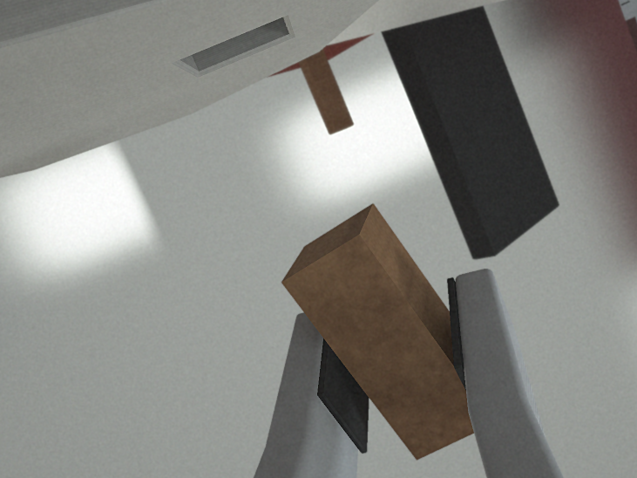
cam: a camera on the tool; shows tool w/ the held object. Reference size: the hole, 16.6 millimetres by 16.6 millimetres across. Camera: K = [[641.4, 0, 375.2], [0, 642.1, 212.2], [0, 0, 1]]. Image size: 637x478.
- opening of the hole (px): (238, 48)
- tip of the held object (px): (329, 240)
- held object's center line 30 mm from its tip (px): (429, 377)
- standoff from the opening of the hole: 33.6 mm
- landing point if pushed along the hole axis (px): (246, 47)
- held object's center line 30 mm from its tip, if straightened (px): (398, 401)
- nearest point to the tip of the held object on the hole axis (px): (323, 244)
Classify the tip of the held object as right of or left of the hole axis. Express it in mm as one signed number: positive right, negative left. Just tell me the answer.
1.1
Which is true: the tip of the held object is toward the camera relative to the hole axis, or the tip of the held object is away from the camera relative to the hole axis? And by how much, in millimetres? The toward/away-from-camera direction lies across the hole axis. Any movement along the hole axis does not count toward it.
away, 1.0 mm
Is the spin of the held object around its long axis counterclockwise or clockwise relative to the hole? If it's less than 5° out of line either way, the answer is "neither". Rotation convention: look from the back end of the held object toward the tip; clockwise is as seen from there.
counterclockwise
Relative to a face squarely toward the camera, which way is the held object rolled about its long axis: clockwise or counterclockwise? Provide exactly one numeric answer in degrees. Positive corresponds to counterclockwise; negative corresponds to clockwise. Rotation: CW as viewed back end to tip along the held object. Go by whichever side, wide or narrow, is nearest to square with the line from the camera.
22
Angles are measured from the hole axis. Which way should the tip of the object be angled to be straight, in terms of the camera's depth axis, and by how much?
Away from the camera, 4°
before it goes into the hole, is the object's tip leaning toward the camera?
yes
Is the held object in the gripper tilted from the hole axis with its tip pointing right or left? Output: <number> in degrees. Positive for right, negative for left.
-13
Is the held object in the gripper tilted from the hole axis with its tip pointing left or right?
left
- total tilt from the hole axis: 13°
